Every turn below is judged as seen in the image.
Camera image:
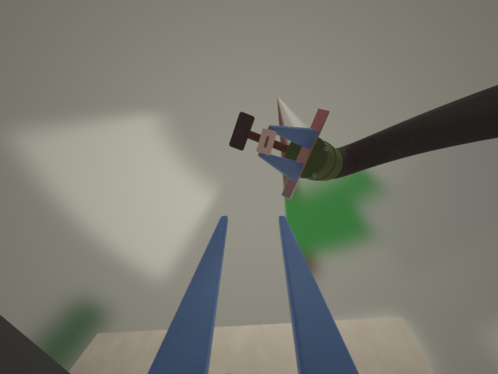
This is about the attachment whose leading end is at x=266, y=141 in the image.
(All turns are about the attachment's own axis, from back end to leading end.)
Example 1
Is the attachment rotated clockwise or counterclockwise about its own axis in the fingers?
counterclockwise
